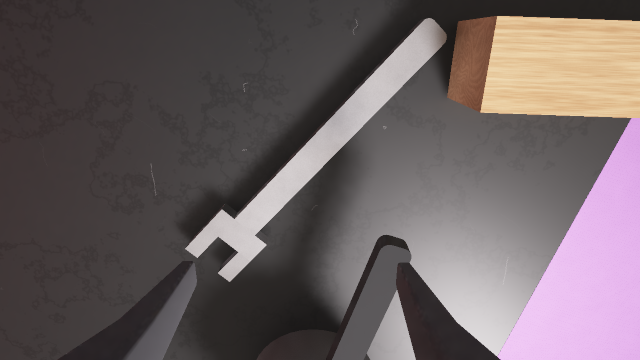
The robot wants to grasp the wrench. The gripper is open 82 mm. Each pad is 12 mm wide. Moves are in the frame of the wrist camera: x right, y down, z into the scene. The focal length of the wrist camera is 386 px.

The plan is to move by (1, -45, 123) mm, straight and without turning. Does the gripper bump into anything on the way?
No

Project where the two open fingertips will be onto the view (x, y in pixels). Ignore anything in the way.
(251, 170) and (363, 171)

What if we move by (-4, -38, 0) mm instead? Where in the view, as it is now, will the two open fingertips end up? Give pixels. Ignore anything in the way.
(186, 179) and (387, 180)

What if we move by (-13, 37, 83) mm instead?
(218, 300) and (349, 301)

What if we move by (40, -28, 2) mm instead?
(293, 202) and (491, 203)

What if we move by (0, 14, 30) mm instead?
(215, 287) and (384, 288)

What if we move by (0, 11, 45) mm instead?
(223, 272) and (379, 273)

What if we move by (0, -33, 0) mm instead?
(195, 191) and (396, 192)

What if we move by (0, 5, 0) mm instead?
(195, 284) and (396, 286)
